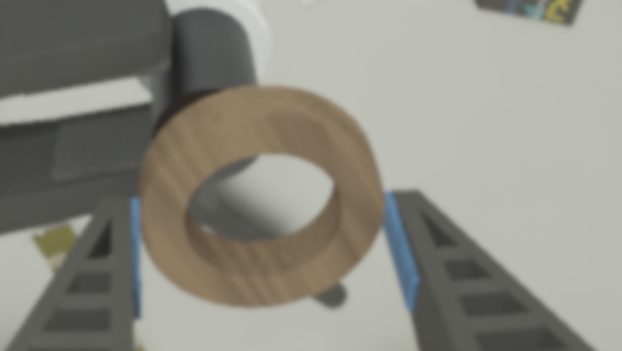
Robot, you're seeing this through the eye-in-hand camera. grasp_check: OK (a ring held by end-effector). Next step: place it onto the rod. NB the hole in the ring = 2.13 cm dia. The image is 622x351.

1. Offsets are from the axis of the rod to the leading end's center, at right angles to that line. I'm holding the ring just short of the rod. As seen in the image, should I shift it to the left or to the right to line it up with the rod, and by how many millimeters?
To the left, 5.6 mm
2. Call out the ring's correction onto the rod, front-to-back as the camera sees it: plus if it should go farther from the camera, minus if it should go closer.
-9.0 mm
